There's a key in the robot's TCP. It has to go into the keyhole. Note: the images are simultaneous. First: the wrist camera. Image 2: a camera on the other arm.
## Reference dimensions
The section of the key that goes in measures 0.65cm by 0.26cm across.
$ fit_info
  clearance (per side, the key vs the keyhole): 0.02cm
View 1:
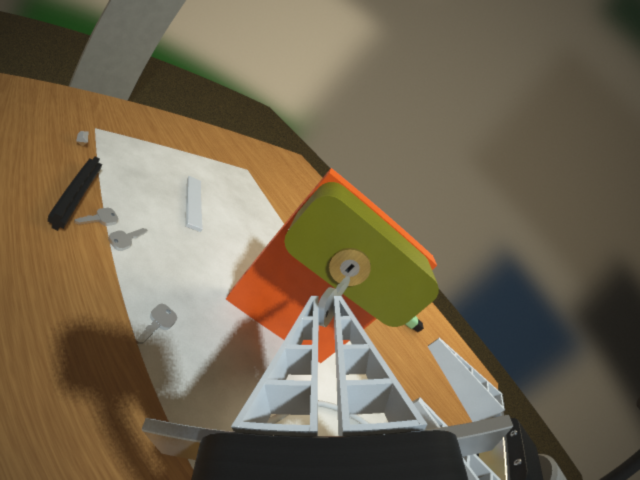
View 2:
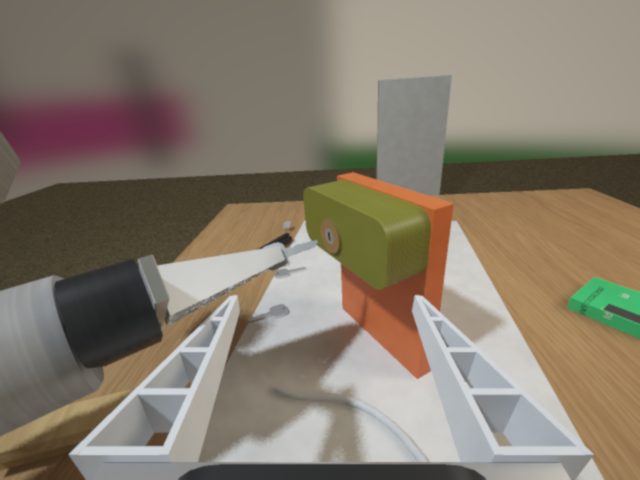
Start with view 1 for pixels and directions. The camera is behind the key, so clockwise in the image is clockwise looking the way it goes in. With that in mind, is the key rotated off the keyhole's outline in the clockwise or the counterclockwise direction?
It's rotated off in the counterclockwise direction.
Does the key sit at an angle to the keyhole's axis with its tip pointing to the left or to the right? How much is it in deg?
Right, 17.3 degrees
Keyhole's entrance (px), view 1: (349, 268)
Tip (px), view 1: (348, 277)
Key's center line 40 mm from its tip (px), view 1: (322, 314)
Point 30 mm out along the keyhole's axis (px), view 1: (348, 294)
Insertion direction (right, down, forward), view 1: [0.11, -0.41, 0.91]
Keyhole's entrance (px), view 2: (329, 236)
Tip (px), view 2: (317, 241)
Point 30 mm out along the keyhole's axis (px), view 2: (293, 247)
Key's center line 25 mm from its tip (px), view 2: (285, 252)
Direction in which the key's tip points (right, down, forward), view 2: [0.93, -0.33, 0.14]
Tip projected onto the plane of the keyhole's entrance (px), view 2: (329, 237)
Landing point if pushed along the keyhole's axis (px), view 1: (348, 269)
